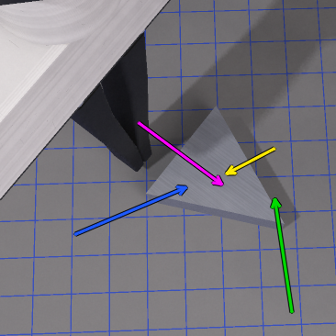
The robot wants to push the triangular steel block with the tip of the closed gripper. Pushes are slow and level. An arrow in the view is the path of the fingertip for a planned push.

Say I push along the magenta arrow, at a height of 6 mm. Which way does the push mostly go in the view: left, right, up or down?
right

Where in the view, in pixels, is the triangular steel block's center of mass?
[215, 177]

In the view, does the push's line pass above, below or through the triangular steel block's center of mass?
Through it

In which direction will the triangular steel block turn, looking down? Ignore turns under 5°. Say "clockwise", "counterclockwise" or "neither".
neither
